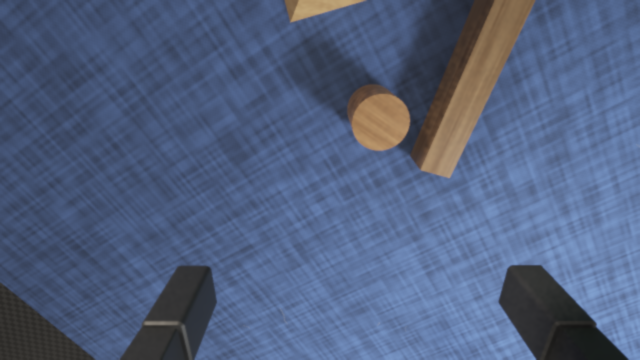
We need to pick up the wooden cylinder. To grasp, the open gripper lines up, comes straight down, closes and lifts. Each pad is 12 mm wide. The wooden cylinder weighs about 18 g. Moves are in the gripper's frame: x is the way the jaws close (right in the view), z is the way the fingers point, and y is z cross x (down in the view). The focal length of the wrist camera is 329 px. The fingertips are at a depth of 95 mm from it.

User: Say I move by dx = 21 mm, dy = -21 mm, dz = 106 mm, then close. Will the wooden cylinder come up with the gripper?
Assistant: Yes
